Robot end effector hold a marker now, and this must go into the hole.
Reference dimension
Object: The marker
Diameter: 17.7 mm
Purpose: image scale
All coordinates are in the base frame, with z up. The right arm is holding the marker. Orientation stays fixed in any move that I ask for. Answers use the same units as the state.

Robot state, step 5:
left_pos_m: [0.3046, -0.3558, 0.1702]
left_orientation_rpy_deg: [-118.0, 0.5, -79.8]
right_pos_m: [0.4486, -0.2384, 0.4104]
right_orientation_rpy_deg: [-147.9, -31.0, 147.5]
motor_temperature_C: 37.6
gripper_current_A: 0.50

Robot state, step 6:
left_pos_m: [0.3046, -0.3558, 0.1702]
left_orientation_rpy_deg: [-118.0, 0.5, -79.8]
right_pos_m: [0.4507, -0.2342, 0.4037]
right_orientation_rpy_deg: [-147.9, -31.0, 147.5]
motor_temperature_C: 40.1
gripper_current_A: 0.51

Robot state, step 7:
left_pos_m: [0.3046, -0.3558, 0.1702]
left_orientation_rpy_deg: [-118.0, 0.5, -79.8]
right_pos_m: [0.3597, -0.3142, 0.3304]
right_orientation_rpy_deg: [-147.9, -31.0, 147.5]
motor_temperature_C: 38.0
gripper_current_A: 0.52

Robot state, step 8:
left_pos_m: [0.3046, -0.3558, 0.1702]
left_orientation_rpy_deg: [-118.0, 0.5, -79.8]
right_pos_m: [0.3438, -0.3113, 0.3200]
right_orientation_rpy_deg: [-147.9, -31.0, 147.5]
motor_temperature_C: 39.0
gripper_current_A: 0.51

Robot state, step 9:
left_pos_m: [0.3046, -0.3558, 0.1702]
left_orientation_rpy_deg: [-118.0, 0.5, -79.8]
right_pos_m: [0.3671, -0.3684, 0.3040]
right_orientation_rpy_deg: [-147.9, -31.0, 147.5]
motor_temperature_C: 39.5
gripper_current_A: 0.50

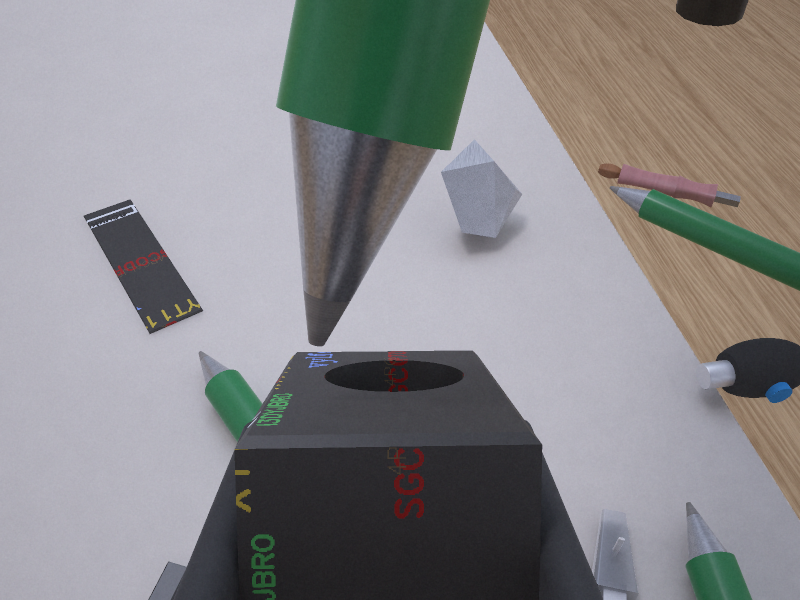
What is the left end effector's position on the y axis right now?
-0.3558 m
